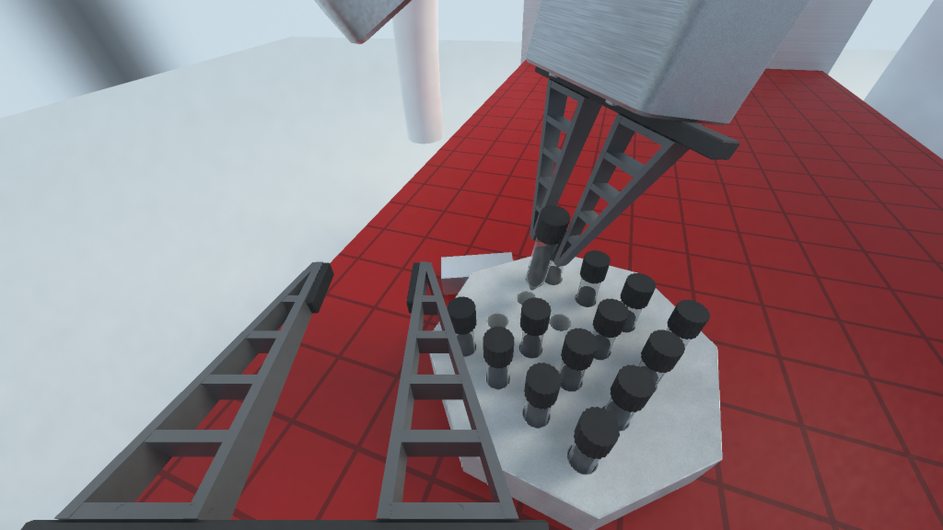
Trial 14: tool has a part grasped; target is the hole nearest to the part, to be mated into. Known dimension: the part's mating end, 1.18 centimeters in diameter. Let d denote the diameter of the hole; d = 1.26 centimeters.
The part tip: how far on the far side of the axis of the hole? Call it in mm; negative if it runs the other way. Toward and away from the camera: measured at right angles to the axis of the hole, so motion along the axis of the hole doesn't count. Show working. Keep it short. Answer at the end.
Tip at [532, 288], hole at [526, 298]
Gap along the axis ≈ 10.1 mm
Pushed straight in, it lands at [530, 299]
Its miss has a component of 0.1 px to the near side
Scale that way ≈ 1.14 px/mm
Offset = 0.1 / 1.14 = 0.1 mm
So: -0.1

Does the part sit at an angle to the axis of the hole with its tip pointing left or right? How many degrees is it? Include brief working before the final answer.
Tip at [532, 288]
50 mm back along its center line: [549, 234]
If it were straight, that would be at [539, 224]
The difference has a component of 10.5 px right
At about 1.93 px/mm, that's 10.5 / 1.93 = 5.4 mm
Its top leans asin(5.4 / 50) = 6° that way, so its tip points left
So: 6 degrees left

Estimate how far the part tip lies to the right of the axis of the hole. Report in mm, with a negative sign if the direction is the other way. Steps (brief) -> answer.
Tip at [532, 288], hole at [526, 298]
Gap along the axis ≈ 10.1 mm
Pushed straight in, it lands at [530, 299]
Its miss has a component of 4.2 px right
Scale that way ≈ 1.55 px/mm
Offset = 4.2 / 1.55 = 2.7 mm
So: 2.7

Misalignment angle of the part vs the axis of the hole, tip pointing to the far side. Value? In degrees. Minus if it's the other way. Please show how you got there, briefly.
If it were straight, the part would be seen about 43° from end-on
It's seen about 36° from end-on
Its top leans 43 - 36 = 7° to the near side, so its tip points to the far side
So: 7

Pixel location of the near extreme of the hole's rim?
[525, 305]

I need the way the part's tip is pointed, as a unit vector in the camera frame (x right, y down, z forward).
[-0.04, 0.61, 0.79]

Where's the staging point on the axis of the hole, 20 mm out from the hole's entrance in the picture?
[528, 276]

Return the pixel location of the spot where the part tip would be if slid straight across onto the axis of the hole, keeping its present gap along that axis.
[527, 287]
